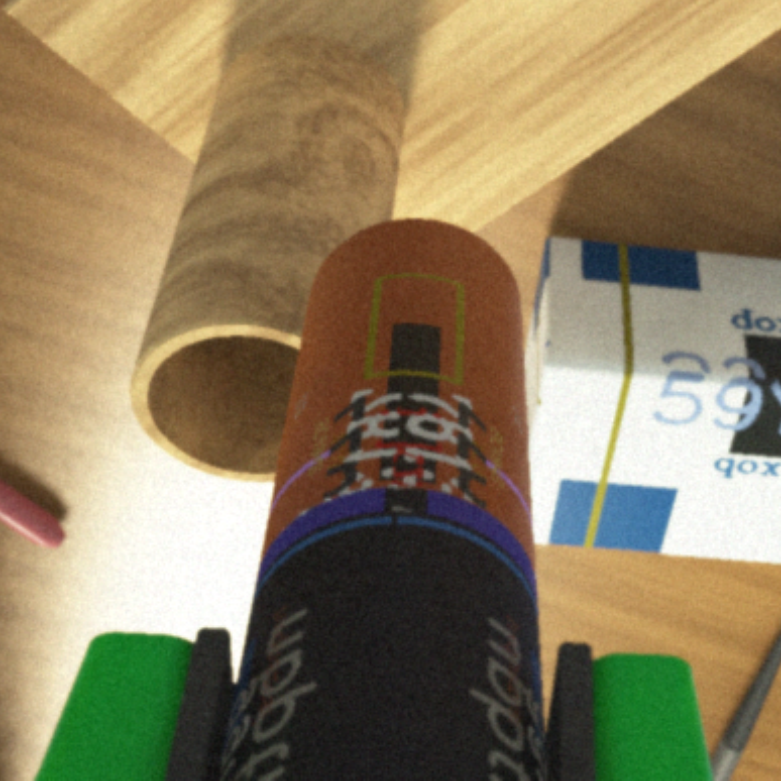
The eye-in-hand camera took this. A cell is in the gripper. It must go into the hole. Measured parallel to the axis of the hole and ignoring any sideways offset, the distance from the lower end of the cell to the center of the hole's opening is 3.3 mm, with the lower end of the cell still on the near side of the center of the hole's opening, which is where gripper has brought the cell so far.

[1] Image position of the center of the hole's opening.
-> (248,407)
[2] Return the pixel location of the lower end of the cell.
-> (416,309)
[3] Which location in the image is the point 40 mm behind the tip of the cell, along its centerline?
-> (394,635)
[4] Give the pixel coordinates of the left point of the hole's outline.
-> (147,393)
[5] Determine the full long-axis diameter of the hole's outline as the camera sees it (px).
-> 203 px
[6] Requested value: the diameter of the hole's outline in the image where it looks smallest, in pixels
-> 137 px
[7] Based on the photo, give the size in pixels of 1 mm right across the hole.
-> 10.8
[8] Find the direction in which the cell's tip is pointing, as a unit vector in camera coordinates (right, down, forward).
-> [-0.07, -0.43, 0.90]
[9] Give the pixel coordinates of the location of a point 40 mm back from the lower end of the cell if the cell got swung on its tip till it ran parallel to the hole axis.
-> (373,724)
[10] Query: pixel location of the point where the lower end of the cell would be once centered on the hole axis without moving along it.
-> (243,433)
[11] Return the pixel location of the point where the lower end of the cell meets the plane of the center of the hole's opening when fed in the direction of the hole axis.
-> (418,284)
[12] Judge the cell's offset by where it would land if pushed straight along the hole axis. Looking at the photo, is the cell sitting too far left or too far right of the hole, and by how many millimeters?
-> Too far right, 13.3 mm
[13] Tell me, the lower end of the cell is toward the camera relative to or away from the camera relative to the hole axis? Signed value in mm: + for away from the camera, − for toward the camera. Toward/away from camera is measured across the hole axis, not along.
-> -18.5
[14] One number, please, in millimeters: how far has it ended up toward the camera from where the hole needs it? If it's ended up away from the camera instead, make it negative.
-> +18.5 mm
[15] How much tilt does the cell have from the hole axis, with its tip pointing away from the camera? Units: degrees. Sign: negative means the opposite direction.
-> 12
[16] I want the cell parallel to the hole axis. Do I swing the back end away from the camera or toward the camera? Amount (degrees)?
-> away, 12°
